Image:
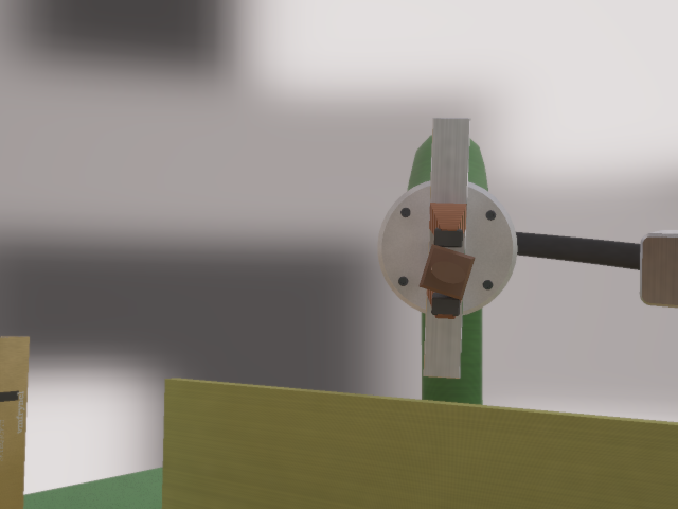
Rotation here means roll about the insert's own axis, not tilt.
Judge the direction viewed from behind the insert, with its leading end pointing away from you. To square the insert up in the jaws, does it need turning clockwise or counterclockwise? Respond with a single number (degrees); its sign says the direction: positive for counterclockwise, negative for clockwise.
-15
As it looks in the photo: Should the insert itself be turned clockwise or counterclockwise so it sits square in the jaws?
counterclockwise
